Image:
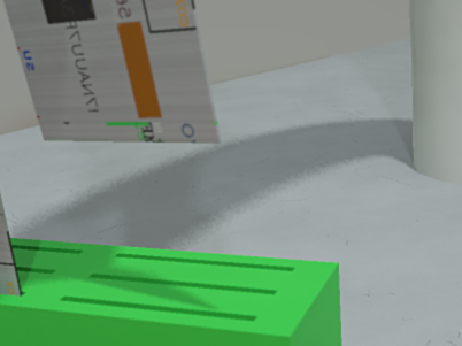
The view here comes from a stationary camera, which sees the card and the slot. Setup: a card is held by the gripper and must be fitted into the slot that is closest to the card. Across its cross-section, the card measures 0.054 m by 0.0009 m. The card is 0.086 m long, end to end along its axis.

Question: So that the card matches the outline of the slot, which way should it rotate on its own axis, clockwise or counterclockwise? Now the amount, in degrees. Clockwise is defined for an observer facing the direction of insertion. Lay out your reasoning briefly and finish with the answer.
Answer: Across its tip, its midline runs from x=49, y=140 to x=214, y=142
Matched to the slot, that would run from x=35, y=147 to x=226, y=134
So it's rolled about 12° clockwise
Answer: 12 deg counterclockwise
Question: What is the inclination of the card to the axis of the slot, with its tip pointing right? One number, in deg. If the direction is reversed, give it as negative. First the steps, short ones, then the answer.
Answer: Tip at x=125, y=141
20 mm back along its center line: x=104, y=54
If it were straight, that would be at x=113, y=53
The difference has a component of 8.7 px left
At about 4.56 px/mm, that's 8.7 / 4.56 = 1.9 mm
Its tail end leans asin(1.9 / 20) = 5° that way, so its tip points right
Answer: +5
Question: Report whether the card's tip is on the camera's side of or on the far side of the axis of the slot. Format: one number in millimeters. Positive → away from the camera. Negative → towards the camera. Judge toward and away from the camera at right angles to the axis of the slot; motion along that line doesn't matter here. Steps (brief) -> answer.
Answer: Tip at x=125, y=141, slot at x=154, y=307
Gap along the axis ≈ 44.3 mm
Pushed straight in, it lands at x=150, y=311
Its miss has a component of 3.2 px towards the camera
Scale that way ≈ 1.71 px/mm
Offset = 3.2 / 1.71 = 1.9 mm
Answer: -1.9
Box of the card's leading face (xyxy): [47, 139, 216, 143]
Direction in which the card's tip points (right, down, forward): [0.17, 0.89, 0.42]
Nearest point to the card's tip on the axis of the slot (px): x=130, y=138
